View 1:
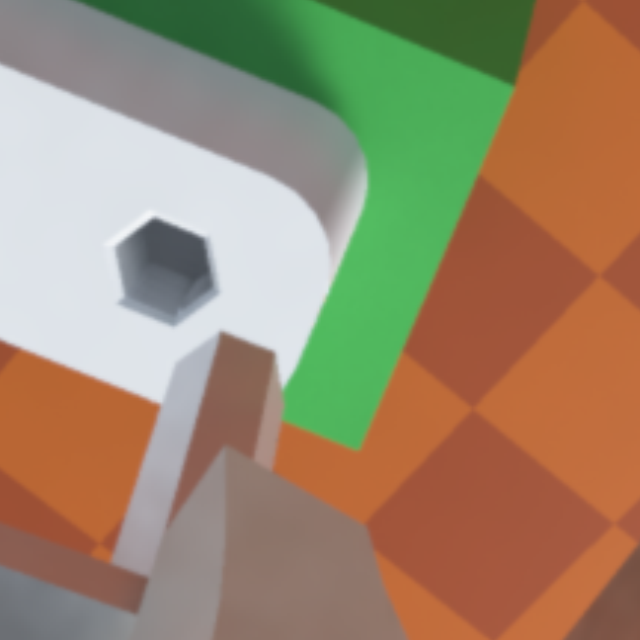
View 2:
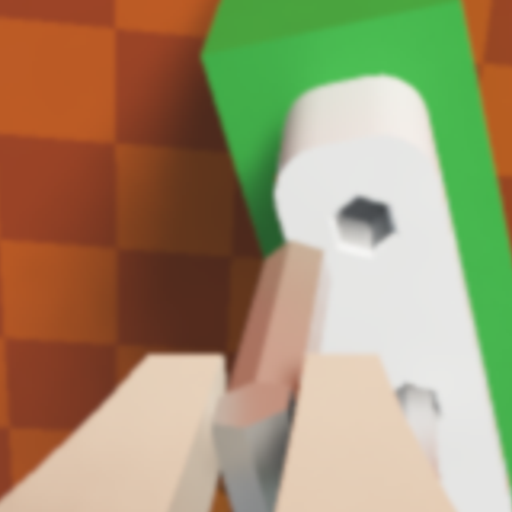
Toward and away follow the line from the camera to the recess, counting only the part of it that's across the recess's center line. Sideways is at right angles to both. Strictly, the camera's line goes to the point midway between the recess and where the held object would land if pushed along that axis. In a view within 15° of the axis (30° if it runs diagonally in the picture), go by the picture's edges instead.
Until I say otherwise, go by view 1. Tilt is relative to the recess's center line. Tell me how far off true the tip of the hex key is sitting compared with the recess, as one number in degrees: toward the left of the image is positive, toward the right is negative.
5°

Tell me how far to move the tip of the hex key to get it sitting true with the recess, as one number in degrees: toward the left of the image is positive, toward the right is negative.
-5°

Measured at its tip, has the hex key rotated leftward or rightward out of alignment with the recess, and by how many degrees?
Leftward, 5°

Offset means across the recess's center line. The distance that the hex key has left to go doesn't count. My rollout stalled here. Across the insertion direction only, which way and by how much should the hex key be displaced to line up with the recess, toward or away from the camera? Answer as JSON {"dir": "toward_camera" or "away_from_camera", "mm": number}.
{"dir": "away_from_camera", "mm": 7}

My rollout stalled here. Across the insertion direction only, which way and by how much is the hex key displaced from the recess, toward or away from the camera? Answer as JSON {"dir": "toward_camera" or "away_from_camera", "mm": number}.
{"dir": "toward_camera", "mm": 7}

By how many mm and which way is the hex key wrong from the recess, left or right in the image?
9 mm right

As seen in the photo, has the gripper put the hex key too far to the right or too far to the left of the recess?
It has put it too far to the right.

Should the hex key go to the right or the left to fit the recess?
It should go to the left.
